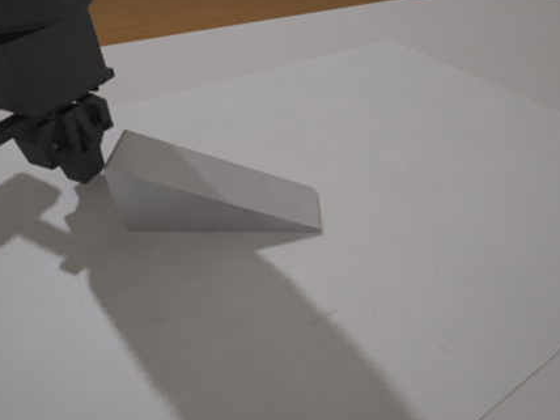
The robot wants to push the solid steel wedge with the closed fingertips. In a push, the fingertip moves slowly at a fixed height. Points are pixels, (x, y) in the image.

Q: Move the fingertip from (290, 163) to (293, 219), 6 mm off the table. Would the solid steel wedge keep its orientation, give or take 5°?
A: No

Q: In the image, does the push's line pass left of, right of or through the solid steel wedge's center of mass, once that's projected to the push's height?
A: Right of it

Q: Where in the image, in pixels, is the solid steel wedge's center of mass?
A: (196, 191)

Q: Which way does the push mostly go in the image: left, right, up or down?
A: down
